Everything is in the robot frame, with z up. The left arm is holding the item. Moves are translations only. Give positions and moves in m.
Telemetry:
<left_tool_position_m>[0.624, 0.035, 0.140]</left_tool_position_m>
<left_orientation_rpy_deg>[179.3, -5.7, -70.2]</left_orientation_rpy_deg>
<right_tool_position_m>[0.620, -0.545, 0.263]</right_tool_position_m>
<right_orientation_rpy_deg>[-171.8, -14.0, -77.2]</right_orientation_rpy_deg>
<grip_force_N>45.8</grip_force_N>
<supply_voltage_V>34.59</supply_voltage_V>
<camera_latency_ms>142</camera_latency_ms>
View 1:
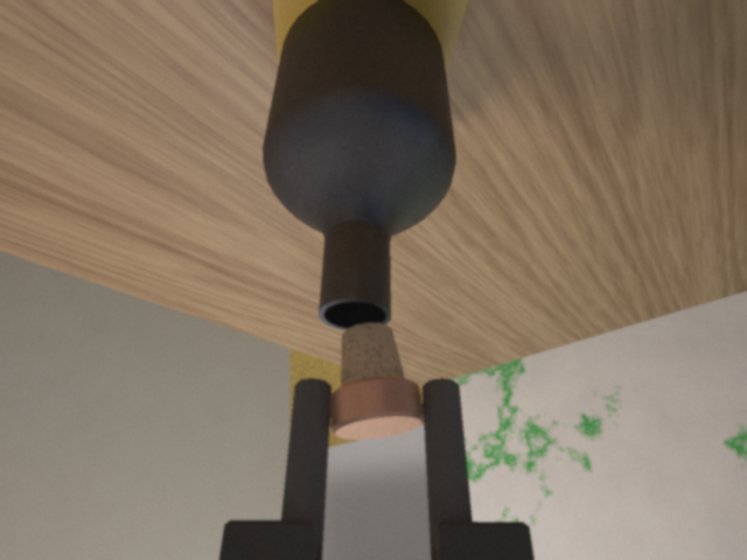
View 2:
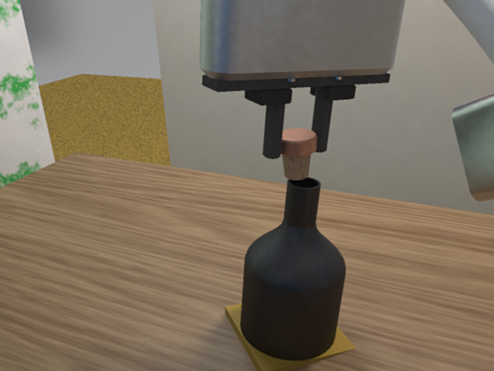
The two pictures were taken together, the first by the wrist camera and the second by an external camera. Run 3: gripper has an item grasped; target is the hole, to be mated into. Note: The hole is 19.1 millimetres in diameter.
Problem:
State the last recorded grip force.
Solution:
45.8 N
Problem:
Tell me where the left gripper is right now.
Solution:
[0.624, 0.035, 0.140]
